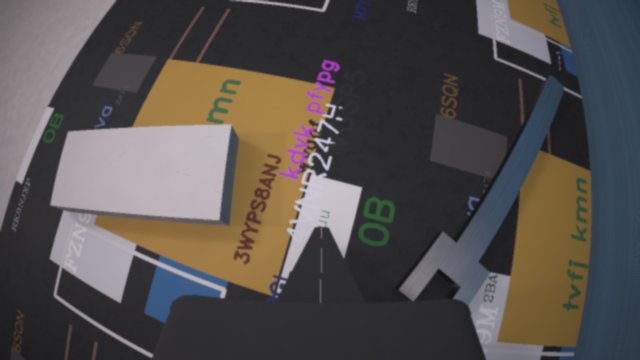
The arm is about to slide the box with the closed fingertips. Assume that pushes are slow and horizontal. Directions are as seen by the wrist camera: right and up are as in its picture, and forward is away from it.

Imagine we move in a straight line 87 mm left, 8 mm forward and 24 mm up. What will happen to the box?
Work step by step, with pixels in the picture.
The push goes from (321, 230) to (182, 186).
In the picture, it goes mostly left.
The center of mass is at (134, 173). Projected to the push's height, it's at (130, 170).
The push's line passes through the center of mass.
Pushing left, through the center of mass, slides it with almost no turn.
Answer: It slides along with almost no turn.

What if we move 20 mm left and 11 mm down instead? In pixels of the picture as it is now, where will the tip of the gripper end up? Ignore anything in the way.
(287, 249)

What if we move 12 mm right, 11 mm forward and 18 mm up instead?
(341, 198)

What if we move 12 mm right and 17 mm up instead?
(343, 200)
